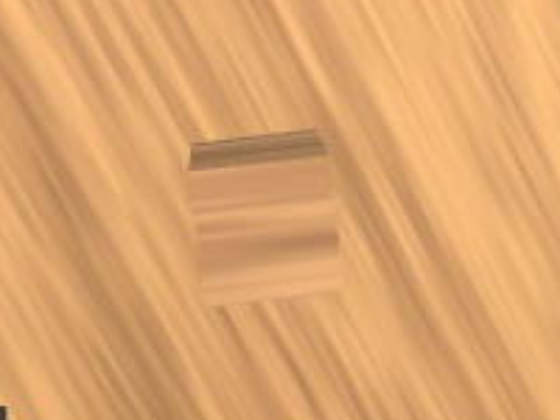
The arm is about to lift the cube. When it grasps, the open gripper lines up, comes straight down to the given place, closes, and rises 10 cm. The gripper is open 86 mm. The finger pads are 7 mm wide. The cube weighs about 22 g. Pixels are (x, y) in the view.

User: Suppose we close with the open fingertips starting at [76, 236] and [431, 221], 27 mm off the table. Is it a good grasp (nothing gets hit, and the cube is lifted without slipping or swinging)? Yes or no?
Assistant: Yes
